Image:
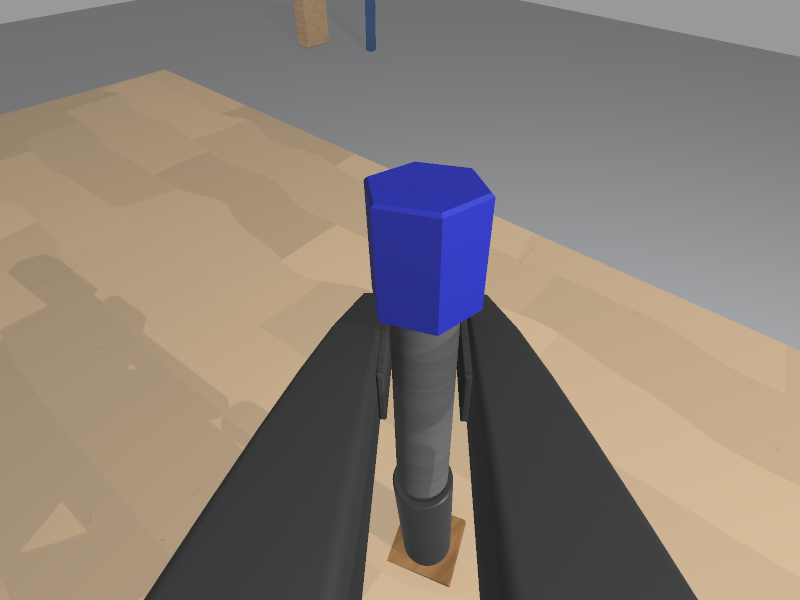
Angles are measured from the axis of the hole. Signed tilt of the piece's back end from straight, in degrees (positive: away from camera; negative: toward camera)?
+7°

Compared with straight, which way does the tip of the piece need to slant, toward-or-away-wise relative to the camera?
Away from the camera

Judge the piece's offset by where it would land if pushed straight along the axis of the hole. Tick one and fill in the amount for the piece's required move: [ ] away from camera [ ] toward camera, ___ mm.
Away from camera, 3 mm

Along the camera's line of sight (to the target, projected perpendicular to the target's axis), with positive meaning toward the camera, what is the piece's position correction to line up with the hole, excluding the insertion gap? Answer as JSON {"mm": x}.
{"mm": -3}

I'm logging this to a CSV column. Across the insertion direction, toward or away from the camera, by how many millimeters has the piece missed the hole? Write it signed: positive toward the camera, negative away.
3

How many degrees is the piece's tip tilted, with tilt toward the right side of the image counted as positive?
-2°
